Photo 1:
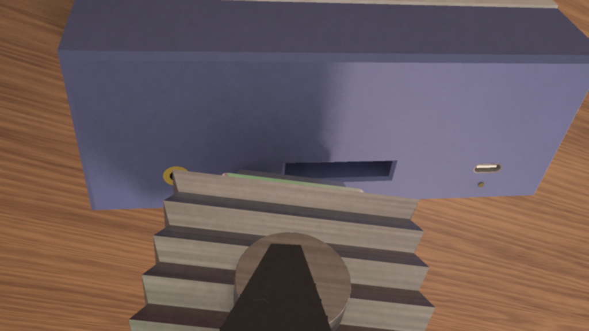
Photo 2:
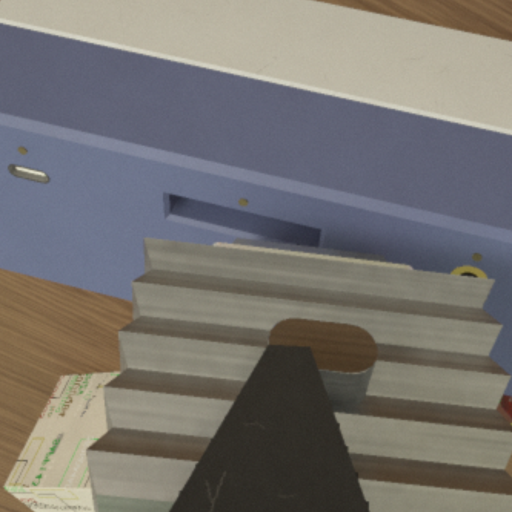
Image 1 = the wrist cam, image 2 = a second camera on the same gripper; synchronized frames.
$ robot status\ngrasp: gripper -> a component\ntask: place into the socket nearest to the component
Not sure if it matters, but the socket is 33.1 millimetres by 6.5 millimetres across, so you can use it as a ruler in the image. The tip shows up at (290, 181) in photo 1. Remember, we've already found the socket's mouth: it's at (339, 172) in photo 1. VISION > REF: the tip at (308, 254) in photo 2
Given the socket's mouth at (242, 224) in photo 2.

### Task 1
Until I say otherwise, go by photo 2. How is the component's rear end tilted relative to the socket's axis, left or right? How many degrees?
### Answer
right, 10°
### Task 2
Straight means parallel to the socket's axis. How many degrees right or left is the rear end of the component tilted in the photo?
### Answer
10° right.
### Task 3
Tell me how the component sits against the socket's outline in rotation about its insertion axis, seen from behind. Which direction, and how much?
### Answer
Clockwise, 2 degrees
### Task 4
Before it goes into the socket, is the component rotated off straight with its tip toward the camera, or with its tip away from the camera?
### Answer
It's rotated with its tip away from the camera.
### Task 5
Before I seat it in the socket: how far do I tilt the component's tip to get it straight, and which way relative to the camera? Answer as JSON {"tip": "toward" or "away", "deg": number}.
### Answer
{"tip": "toward", "deg": 5}
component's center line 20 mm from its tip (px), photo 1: (286, 235)
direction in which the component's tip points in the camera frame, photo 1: [0.05, -0.70, 0.71]
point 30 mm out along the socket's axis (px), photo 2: (197, 338)
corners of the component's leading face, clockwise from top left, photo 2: (237, 237), (382, 255), (378, 270), (235, 253)
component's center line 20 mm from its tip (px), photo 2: (304, 330)
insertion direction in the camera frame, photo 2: [0.23, -0.72, 0.66]
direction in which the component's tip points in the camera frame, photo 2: [0.05, -0.70, 0.71]
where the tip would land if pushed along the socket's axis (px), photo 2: (312, 241)
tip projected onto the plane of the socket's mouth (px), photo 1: (289, 172)
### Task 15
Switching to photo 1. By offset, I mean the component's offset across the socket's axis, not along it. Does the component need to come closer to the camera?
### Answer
No.
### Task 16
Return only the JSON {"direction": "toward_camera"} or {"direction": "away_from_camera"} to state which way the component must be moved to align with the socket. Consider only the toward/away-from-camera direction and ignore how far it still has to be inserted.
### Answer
{"direction": "away_from_camera"}
